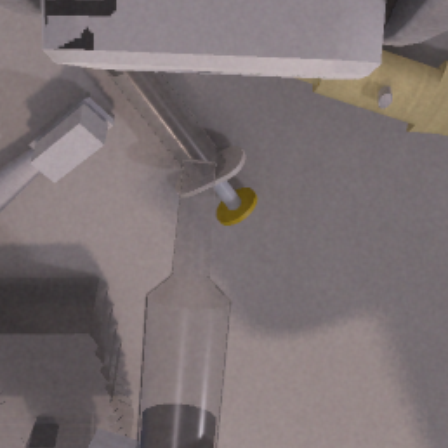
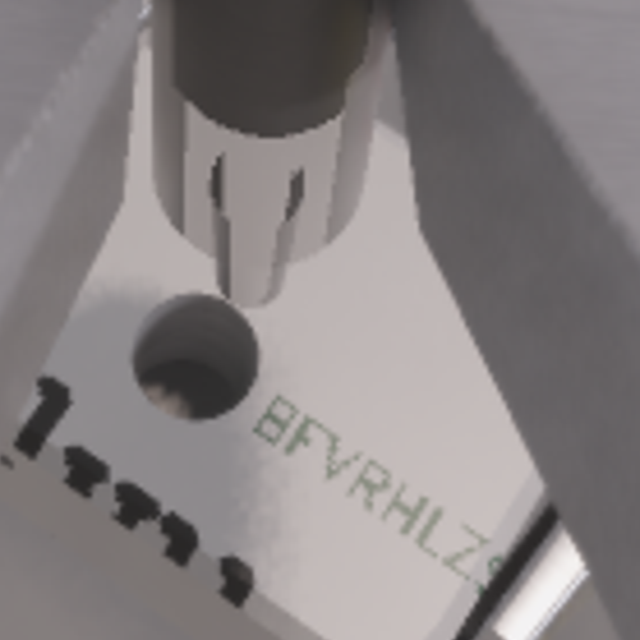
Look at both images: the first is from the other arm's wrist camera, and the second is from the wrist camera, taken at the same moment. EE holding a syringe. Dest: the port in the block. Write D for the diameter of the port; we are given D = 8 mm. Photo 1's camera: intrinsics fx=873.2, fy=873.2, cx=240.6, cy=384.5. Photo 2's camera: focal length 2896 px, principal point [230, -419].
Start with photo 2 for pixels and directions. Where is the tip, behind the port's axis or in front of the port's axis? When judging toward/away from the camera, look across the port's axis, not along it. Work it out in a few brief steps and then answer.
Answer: Photo 2: tip at [250, 274], port at [195, 356]
Photo 1: tip at [199, 161], port at [196, 71]
Let g be the gap along the axis, d the offset away from photo 2's camera, and s the offset to the right in photo 2
s ≈ 2.1 mm
In photo 2 it looks 5.3 mm out along the axis: 0.28 g + 0.96 d - 0.02 s = 5.3
In photo 1 it looks 10.9 mm out along the axis: 1.0 g - 0.02 d - 0.01 s = 10.9
Solving: g = 11.0 mm, d = 2.4 mm
Answer: behind
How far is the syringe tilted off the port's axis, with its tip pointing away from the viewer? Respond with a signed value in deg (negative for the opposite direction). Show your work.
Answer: If it were straight, the syringe would be seen about 18° from end-on
It's seen about 19° from end-on
Its rear end leans 19 - 18 = 1° away from the viewer, so its tip points toward the viewer
Answer: -1
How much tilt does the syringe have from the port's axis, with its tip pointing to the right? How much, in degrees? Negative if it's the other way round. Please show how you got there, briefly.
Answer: Tip at [250, 274]
30 mm back along its center line: [265, 78]
If it were straight, that would be at [295, 94]
The difference has a component of 33.0 px to the left
At about 19.76 px/mm, that's 33.0 / 19.76 = 1.7 mm
Its rear end leans asin(1.7 / 30) = 3° that way, so its tip points to the right
Answer: 3
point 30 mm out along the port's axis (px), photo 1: [190, 301]
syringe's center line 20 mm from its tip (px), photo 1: [187, 312]
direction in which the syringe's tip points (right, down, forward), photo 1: [0.10, -0.94, -0.32]
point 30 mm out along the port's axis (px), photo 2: [229, 199]
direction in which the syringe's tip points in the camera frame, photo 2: [-0.02, 0.53, 0.85]
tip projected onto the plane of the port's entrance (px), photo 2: [236, 327]
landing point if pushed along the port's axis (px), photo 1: [202, 71]
